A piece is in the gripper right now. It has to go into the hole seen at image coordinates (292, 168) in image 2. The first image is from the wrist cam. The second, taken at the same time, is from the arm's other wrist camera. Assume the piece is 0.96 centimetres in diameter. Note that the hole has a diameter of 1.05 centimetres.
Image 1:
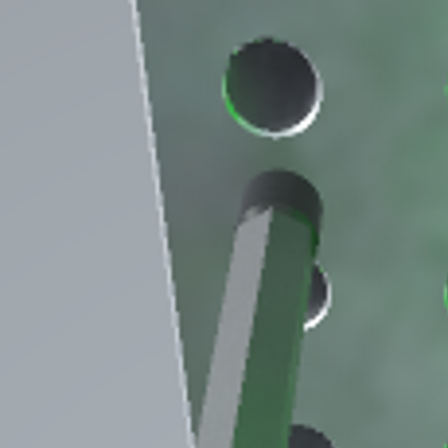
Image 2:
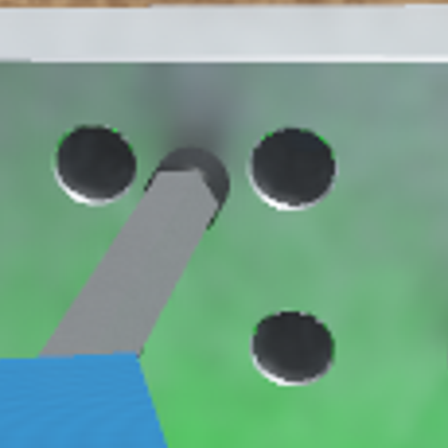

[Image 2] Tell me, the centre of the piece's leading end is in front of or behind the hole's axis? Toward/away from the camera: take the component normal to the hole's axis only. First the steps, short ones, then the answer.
Image 2: leading end at [193, 180], hole at [292, 168]
Image 1: leading end at [282, 202], hole at [271, 88]
Let g be the gap along the axis, d the offset away from image 2's camera, and s the offset to the right in image 2
s ≈ -11.4 mm
In image 2 it looks 4.2 mm out along the axis: 0.36 g + 0.93 d + 0.07 s = 4.2
In image 1 it looks 11.8 mm out along the axis: 0.44 g + 0.07 d - 0.9 s = 11.8
Solving: g = 2.8 mm, d = 4.3 mm
Final answer: behind

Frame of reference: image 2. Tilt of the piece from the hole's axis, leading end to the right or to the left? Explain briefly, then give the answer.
Leading end at [193, 180]
50 mm back along its center line: [97, 343]
If it were straight, that would be at [124, 357]
The difference has a component of 30.1 px to the left
At about 9.92 px/mm, that's 30.1 / 9.92 = 3.0 mm
Its tail end leans asin(3.0 / 50) = 3° that way, so its leading end points to the right
Final answer: right
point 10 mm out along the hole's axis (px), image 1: [264, 131]
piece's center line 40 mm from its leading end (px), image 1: [246, 421]
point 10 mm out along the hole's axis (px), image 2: [285, 197]
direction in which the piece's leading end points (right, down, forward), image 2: [0.33, -0.37, 0.87]
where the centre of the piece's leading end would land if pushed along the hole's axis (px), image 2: [196, 172]
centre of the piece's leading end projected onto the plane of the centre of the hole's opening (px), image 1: [284, 190]

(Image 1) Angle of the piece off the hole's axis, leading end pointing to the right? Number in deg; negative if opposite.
1

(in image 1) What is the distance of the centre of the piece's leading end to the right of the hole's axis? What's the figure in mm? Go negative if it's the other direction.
3.2

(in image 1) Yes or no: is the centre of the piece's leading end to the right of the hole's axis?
yes
